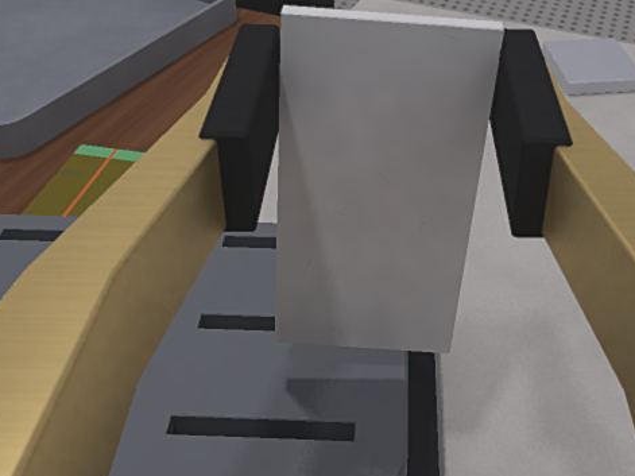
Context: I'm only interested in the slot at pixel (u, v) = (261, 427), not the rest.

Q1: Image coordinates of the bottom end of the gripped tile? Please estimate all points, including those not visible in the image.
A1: (362, 342)
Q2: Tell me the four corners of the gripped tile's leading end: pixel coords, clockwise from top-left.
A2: (276, 331), (448, 342), (449, 354), (274, 342)
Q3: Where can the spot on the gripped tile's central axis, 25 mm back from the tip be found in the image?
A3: (371, 249)
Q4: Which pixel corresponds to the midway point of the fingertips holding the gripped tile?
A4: (386, 70)
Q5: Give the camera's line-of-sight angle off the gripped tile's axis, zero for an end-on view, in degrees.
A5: 40
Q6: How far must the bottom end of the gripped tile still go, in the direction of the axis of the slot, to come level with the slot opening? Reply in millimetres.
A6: 9 mm
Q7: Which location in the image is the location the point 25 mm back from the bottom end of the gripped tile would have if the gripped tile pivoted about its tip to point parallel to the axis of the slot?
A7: (362, 251)
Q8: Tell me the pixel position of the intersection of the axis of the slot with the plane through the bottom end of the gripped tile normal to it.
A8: (258, 396)
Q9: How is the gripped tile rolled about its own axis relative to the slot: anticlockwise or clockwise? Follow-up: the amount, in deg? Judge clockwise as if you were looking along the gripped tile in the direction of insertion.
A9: 1 degree anticlockwise
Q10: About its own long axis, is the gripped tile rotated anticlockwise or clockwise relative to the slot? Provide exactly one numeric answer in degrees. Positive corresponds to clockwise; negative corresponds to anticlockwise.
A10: -1
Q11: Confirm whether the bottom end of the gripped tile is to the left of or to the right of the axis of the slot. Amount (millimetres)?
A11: 21 mm right
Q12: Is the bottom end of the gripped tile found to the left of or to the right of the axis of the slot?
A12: right
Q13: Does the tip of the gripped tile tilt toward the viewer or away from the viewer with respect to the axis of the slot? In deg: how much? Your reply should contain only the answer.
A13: 1 degree toward
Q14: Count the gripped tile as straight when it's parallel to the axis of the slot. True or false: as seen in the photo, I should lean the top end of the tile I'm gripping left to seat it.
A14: True
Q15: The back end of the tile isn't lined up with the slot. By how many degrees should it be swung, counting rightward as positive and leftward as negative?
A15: -4°
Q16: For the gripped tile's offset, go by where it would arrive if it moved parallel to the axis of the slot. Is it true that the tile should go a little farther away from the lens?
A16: No
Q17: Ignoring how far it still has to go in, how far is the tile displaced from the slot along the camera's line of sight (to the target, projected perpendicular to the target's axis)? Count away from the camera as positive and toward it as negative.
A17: +10 mm
